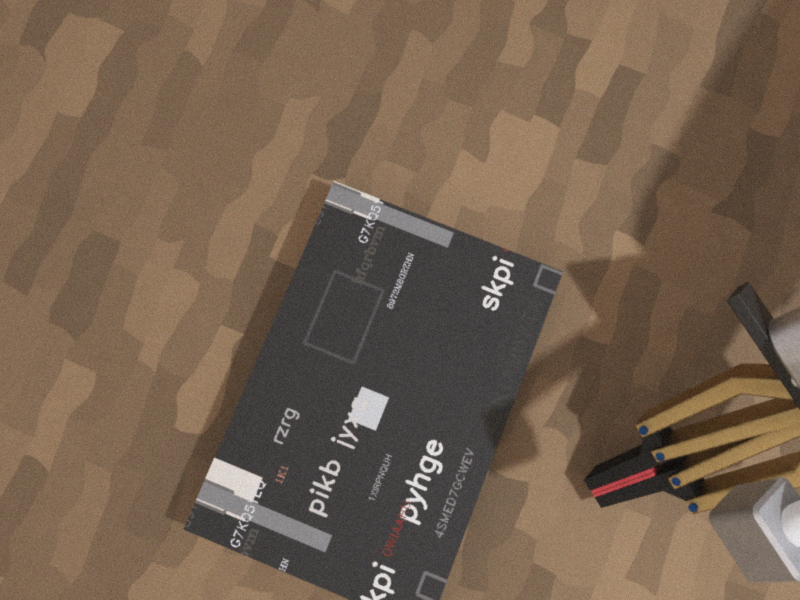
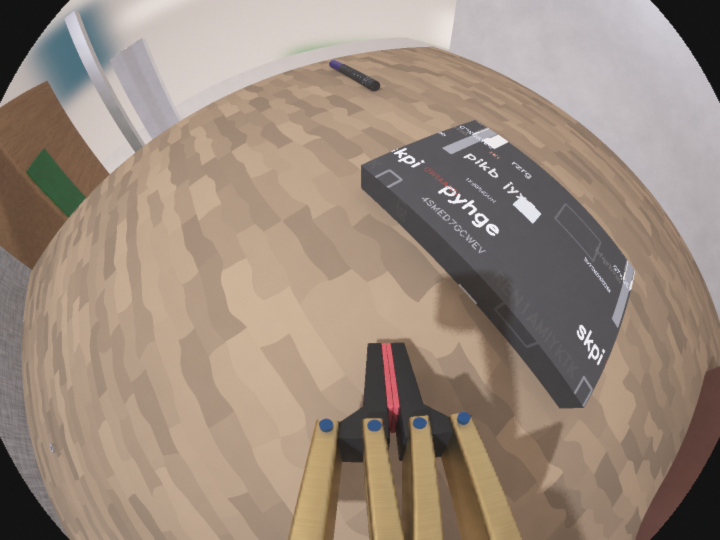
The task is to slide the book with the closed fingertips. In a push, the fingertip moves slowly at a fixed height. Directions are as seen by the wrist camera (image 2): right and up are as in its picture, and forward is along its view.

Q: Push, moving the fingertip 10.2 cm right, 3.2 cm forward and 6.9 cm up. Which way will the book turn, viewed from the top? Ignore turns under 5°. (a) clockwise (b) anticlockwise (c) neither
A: c

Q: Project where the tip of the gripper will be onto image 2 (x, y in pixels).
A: (521, 233)

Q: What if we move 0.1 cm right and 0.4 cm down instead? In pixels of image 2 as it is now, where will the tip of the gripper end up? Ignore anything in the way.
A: (386, 365)

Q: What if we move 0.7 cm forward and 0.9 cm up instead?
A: (384, 336)
